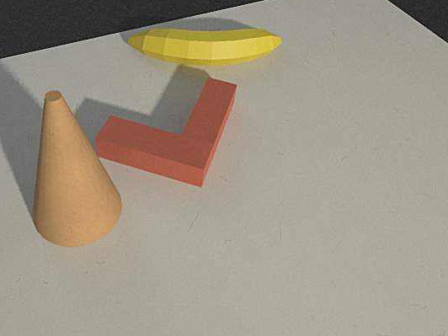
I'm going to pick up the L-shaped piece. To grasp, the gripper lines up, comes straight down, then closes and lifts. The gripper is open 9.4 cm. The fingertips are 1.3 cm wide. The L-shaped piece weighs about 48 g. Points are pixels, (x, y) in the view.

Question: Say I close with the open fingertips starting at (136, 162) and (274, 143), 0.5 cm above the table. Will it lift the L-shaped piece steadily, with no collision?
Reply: No
